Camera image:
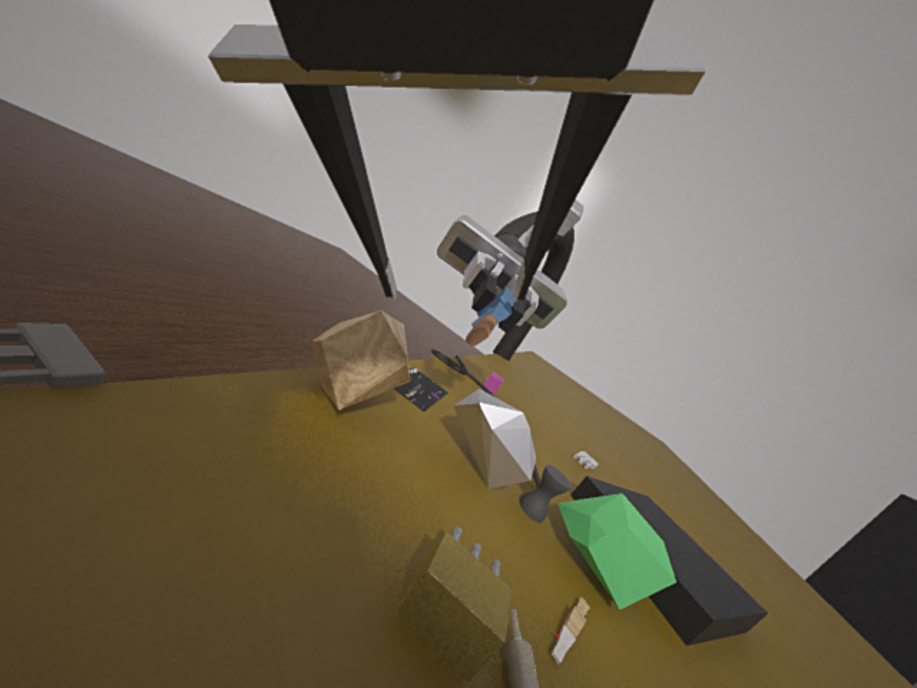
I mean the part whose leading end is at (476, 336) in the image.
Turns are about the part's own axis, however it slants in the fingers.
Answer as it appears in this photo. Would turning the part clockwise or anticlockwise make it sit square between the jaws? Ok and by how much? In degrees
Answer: anticlockwise, 13°
